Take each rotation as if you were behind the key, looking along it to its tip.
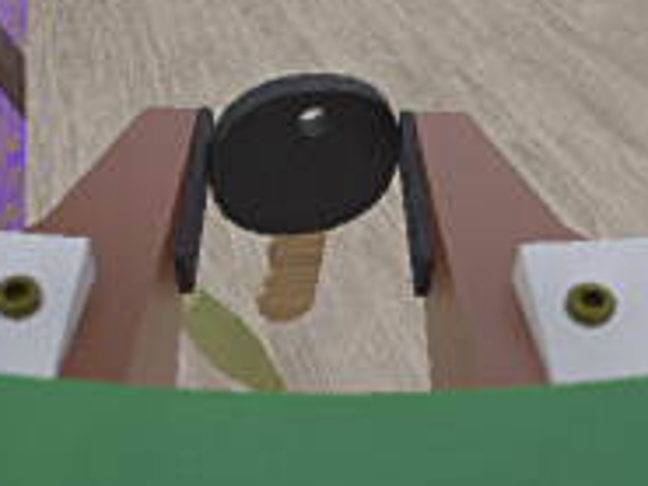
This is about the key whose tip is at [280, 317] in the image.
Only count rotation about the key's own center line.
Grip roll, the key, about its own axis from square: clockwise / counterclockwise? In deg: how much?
Counterclockwise, 14°
